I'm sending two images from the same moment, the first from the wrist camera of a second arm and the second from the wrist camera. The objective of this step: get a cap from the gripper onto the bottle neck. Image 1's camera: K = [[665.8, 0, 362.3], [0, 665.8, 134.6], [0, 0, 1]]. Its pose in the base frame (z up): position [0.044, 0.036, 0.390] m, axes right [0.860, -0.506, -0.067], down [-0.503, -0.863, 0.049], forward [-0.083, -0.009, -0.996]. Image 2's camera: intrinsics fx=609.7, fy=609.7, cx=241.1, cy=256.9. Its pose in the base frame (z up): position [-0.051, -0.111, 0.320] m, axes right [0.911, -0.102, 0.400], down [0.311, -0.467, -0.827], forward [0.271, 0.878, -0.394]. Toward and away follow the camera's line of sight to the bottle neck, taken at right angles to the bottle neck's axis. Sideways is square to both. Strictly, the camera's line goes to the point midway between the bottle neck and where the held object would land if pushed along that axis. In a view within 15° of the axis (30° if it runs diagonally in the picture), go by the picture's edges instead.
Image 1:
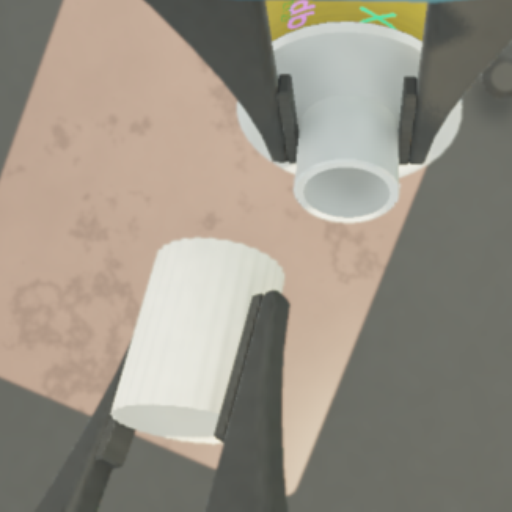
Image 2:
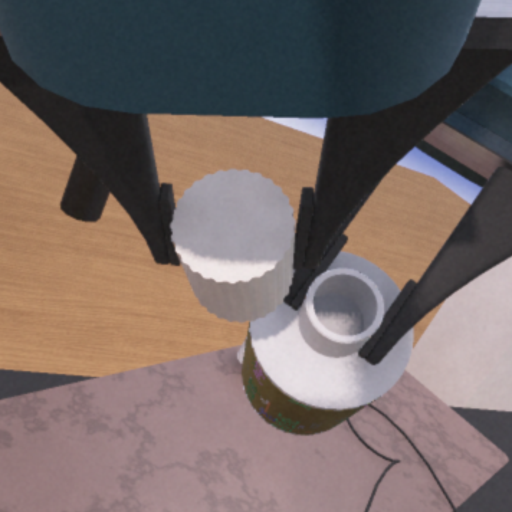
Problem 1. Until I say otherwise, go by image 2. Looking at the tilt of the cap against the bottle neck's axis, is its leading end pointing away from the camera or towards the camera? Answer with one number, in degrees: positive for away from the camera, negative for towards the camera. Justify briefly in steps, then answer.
Leading end at (241, 273)
30 mm back along its center line: (232, 225)
If it were straight, that would be at (246, 223)
The difference has a component of 5.7 px towards the camera
At about 4.28 px/mm, that's 5.7 / 4.28 = 1.3 mm
Its tail end leans asin(1.3 / 30) = 2° that way, so its leading end points away from the camera
=> 2

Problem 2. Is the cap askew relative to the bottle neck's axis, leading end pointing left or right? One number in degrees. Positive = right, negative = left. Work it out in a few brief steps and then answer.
Leading end at (241, 273)
30 mm back along its center line: (232, 225)
If it were straight, that would be at (246, 223)
The difference has a component of 11.7 px left
At about 4.66 px/mm, that's 11.7 / 4.66 = 2.5 mm
Its tail end leans asin(2.5 / 30) = 5° that way, so its leading end points right
=> 5

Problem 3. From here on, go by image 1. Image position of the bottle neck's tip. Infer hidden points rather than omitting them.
(346, 193)

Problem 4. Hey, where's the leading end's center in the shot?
(221, 268)

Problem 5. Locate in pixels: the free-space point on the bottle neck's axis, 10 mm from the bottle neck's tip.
(345, 235)

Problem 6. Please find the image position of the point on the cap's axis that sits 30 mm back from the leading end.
(187, 420)

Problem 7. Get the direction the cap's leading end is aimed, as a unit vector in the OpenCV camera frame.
[0.08, -0.80, 0.60]

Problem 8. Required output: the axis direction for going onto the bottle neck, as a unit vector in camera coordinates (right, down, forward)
[0.01, -0.76, 0.65]

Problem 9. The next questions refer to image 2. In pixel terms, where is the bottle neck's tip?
(345, 304)

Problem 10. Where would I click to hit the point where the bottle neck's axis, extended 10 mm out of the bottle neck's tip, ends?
(352, 292)

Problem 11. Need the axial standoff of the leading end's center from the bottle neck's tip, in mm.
10.1 mm

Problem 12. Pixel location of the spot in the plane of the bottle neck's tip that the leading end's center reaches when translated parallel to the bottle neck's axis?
(240, 286)

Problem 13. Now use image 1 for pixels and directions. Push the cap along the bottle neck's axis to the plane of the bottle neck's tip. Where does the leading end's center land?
(228, 227)
